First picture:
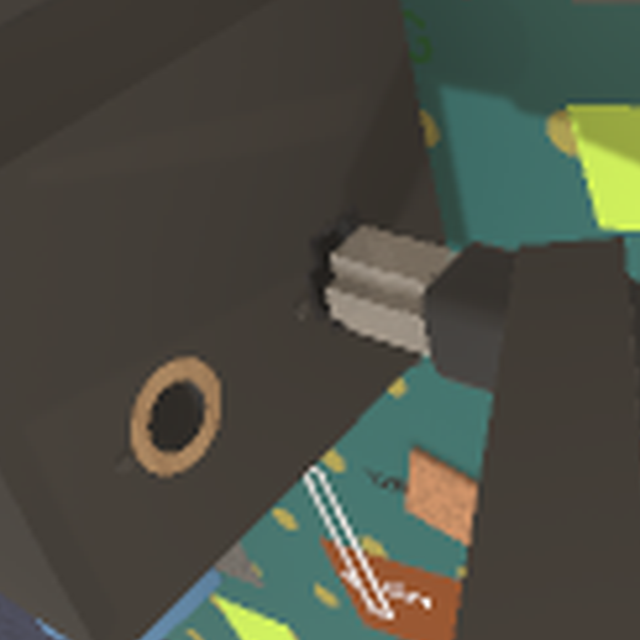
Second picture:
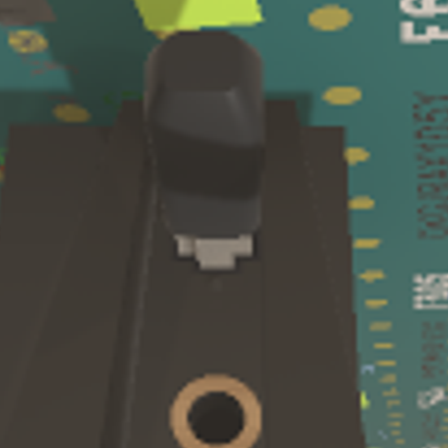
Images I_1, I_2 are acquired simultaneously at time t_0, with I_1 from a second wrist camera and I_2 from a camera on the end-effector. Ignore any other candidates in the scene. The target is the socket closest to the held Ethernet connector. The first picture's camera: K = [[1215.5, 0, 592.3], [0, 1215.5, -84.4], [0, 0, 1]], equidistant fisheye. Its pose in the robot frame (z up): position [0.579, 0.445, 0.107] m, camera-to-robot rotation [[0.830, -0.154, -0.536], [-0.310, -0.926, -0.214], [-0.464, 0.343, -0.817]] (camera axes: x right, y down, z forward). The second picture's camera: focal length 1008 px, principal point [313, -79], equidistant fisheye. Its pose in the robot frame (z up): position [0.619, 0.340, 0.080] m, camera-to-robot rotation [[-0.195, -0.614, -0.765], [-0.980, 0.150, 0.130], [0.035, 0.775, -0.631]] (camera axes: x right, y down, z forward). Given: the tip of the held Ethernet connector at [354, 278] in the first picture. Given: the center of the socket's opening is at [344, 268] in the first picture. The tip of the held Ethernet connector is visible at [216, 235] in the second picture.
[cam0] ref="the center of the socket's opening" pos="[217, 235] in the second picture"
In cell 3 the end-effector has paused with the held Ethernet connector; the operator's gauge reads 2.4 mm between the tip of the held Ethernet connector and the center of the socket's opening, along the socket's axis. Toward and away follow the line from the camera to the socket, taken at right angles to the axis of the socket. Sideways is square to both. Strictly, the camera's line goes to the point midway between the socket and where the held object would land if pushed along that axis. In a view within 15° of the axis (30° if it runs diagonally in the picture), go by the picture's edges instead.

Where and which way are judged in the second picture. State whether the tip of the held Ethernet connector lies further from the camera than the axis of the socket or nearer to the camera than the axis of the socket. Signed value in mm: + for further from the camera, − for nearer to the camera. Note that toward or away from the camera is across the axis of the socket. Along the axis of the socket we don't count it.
-1
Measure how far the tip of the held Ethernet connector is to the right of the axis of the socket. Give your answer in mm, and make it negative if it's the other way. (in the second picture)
0
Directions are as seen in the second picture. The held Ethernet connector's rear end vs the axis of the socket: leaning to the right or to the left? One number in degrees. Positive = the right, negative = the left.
+1
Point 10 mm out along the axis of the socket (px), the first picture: [409, 287]
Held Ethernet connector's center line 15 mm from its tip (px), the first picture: [456, 308]
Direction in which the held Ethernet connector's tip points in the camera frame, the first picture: [-0.88, -0.08, 0.47]
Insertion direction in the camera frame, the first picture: [-0.88, -0.07, 0.47]
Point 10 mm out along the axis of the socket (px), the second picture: [214, 211]
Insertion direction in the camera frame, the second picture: [-0.04, 0.63, 0.77]
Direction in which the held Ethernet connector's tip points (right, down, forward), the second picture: [-0.05, 0.63, 0.77]
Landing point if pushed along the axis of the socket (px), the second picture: [216, 241]
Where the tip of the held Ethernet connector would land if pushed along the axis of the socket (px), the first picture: [339, 273]
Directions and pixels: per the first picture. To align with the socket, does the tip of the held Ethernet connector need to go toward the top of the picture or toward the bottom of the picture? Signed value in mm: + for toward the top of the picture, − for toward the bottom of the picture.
+1
